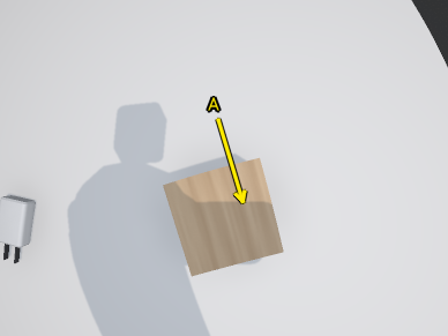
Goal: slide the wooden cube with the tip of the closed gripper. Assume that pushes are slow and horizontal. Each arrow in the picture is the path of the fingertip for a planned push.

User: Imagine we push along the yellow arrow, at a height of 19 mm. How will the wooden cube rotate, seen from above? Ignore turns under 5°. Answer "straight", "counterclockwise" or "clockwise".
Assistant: clockwise
